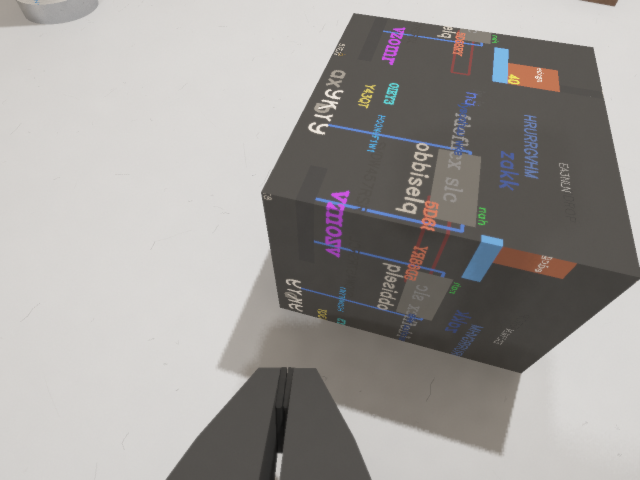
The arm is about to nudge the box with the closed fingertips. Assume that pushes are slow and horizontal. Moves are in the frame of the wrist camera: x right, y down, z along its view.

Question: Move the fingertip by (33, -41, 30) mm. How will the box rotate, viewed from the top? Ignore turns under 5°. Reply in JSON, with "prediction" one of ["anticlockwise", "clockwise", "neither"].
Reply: {"prediction": "neither"}

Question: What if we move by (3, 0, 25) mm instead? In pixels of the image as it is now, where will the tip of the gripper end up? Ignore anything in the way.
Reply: (303, 362)

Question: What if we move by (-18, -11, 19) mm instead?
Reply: (238, 333)

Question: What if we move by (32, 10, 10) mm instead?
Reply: (393, 409)
